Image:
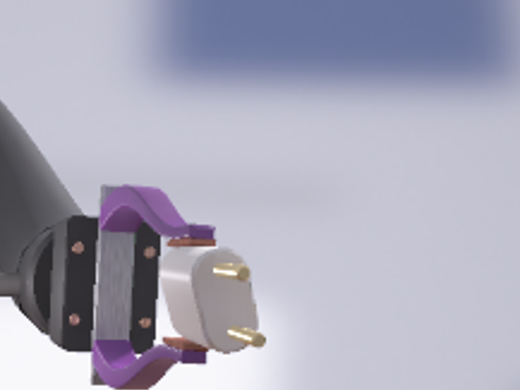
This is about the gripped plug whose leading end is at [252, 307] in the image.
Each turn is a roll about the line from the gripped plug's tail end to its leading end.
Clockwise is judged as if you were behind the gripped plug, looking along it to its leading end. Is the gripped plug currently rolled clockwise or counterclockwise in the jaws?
Clockwise

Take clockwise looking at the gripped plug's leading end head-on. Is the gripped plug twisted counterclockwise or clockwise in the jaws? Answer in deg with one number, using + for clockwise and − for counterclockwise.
-19
